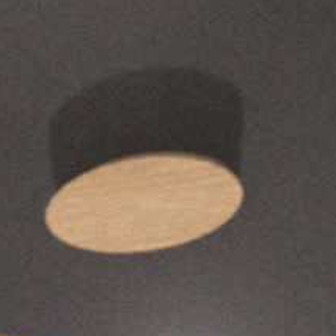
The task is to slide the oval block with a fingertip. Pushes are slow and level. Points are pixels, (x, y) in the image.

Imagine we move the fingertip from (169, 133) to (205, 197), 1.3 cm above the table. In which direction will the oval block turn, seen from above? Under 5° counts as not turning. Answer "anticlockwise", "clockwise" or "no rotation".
clockwise
